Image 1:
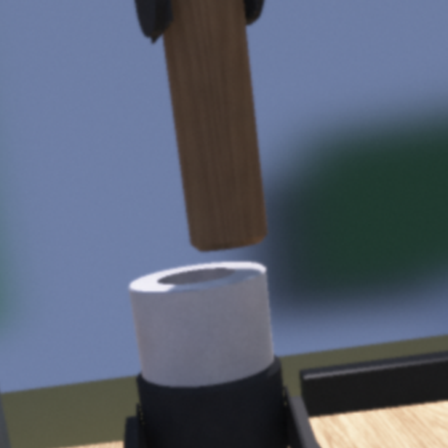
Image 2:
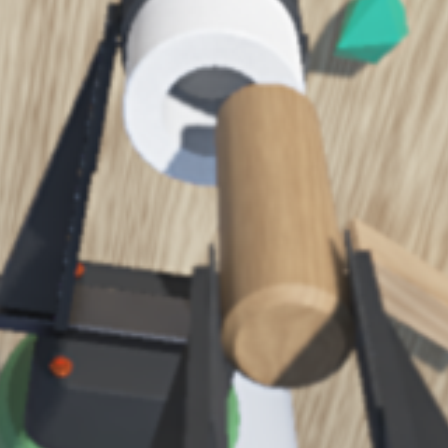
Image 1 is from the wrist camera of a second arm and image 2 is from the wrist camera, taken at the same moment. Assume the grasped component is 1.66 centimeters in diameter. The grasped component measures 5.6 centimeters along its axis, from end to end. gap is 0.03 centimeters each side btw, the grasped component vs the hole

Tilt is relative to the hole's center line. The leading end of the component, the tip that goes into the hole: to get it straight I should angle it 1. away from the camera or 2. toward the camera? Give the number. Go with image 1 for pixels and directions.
1
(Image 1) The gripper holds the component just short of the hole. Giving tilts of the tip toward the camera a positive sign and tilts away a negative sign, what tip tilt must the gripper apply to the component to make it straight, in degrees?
-2.5°
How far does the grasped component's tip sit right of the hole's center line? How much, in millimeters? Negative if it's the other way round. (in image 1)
7.9
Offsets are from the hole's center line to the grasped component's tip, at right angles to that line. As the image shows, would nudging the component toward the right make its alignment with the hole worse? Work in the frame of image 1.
Yes
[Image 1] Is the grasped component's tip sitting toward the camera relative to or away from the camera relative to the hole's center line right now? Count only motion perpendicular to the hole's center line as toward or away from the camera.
away
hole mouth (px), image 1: (196, 275)
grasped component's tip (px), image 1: (229, 246)
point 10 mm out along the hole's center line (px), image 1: (190, 229)
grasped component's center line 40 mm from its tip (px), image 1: (205, 45)
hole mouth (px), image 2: (214, 112)
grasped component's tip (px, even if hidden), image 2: (266, 124)
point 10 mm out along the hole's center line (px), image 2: (215, 145)
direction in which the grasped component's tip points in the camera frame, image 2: [0.00, -0.57, 0.82]
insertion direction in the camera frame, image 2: [0.00, -0.61, 0.80]
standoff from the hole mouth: 5.0 mm
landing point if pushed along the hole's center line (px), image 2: (265, 108)
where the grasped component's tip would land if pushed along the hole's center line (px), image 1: (232, 269)
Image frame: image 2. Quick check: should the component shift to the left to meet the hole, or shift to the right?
It should shift to the left.
